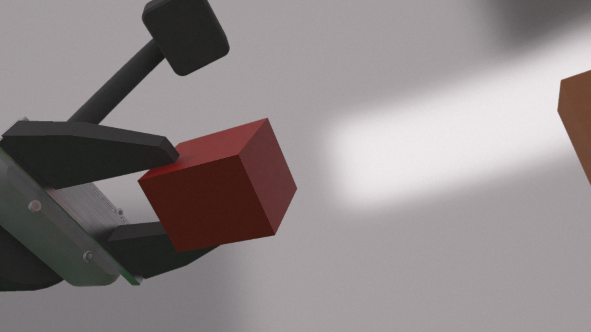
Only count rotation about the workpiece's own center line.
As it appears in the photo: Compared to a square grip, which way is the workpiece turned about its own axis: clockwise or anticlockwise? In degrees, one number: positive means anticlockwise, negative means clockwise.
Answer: -13.7
